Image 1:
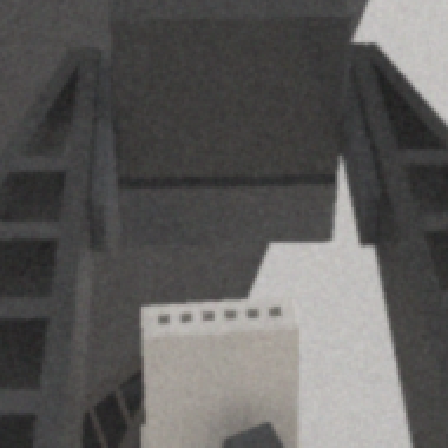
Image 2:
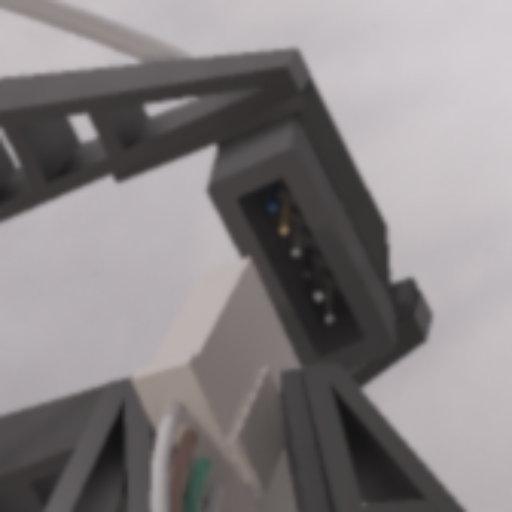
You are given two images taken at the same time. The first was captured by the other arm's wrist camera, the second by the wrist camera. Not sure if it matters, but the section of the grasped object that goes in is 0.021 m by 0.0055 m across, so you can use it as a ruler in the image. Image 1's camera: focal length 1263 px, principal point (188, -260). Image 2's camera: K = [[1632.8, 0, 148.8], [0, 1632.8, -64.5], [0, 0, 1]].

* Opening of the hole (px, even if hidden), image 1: (224, 205)
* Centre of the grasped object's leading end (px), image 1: (219, 315)
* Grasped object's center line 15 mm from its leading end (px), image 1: (220, 398)
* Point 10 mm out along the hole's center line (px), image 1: (223, 254)
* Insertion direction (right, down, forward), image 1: [0.00, -0.85, -0.52]
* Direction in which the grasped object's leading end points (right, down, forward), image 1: [-0.02, -0.93, -0.36]
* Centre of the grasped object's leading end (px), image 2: (267, 350)
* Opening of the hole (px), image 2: (301, 268)
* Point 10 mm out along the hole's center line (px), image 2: (298, 303)
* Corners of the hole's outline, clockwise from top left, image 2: (235, 198), (283, 176), (366, 338), (318, 358)
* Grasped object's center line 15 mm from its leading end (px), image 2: (234, 424)
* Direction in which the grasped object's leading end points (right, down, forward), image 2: [0.29, -0.24, 0.93]
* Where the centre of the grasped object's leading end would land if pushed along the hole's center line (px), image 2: (275, 285)
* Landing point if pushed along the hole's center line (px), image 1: (221, 229)

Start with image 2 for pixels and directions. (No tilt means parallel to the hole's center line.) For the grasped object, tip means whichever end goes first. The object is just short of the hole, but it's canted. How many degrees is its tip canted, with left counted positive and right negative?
-9°

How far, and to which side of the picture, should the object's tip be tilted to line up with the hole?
9° to the left

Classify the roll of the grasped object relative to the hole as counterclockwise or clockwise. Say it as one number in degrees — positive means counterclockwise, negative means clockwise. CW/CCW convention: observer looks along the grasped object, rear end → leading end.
-3

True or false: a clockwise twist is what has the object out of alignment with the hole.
True

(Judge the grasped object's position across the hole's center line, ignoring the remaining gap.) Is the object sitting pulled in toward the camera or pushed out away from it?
Pushed out away from the camera, 2.4 mm.

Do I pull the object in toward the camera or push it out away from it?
Pull it in toward the camera, 2.4 mm.

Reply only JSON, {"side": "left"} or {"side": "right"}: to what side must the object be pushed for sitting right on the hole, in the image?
{"side": "right"}

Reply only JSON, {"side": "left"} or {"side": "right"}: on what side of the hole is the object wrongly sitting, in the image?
{"side": "left"}

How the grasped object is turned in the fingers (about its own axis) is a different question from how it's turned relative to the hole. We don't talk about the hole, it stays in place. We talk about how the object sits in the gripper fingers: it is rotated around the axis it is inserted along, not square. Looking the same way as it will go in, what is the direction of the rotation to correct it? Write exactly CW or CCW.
CW

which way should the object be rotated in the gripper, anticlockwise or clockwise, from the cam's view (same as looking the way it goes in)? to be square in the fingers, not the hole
clockwise

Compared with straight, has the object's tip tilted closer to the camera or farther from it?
Closer to the camera.

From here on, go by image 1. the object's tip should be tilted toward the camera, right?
yes

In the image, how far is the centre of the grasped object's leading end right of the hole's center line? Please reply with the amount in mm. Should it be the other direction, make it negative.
-0.4

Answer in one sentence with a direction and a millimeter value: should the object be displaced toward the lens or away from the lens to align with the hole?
It should be displaced 3.6 mm away from the lens.

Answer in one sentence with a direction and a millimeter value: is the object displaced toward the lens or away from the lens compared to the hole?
It is displaced 3.6 mm toward the lens.
